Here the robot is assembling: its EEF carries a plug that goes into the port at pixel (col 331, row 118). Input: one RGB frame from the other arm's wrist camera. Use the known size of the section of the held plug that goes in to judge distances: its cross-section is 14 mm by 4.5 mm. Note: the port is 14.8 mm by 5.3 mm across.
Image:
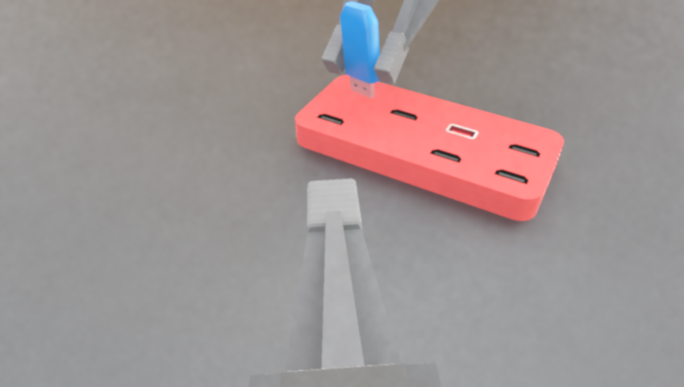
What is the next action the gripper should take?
Swing the plug's upper end 5° right and 2° toward the camera, pivoting on its tip. Turn it 15° counterclockwise, as seen from its upper end. Shift the plug 16.5 mm left and 6.3 mm toward the camera. Then slide it straight in.
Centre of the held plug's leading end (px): x=363, y=92
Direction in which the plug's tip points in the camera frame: [0.08, 0.76, 0.65]
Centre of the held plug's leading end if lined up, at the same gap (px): x=330, y=99
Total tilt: 5°
